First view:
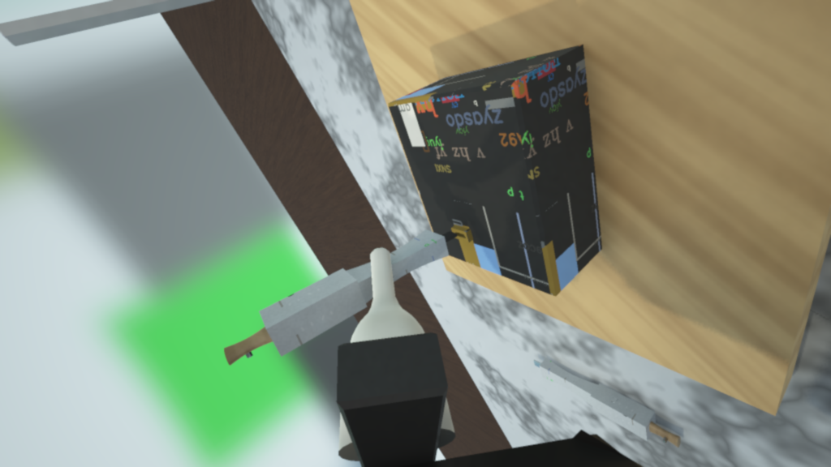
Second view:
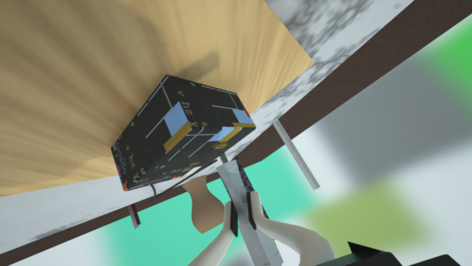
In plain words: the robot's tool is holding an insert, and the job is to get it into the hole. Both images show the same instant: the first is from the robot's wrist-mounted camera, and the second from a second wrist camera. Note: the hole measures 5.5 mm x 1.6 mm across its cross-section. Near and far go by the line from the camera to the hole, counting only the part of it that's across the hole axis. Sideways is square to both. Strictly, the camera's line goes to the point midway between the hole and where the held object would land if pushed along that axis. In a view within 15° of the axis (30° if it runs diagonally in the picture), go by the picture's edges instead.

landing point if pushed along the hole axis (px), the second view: (219, 148)
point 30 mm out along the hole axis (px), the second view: (245, 196)
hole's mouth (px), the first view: (460, 235)
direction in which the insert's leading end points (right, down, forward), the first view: [0.81, -0.42, 0.42]
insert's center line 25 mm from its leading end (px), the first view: (394, 265)
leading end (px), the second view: (220, 151)
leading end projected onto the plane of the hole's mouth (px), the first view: (457, 230)
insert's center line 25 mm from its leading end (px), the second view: (238, 193)
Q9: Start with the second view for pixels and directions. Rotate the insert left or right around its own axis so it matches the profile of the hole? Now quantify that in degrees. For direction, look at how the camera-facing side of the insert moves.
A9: Hard to tell from this view: probably between 9° left and 19° right. I'd look again from closer, or from another side.
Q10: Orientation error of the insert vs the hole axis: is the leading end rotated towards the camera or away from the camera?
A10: towards
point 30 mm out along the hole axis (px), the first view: (395, 283)
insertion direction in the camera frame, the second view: [-0.45, -0.84, 0.29]
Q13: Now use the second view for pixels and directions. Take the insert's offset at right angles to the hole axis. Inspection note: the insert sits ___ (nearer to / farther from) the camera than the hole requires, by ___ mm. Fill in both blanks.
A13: Farther from, 1.5 mm
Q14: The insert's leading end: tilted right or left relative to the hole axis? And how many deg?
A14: 3° right
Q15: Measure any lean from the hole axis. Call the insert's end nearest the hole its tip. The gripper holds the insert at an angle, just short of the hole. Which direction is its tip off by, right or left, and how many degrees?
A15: Right, 3 degrees
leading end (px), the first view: (453, 233)
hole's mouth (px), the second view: (220, 146)
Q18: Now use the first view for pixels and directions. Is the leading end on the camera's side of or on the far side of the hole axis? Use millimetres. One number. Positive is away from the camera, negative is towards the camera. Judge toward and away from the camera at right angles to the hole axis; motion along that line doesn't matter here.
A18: -0.8
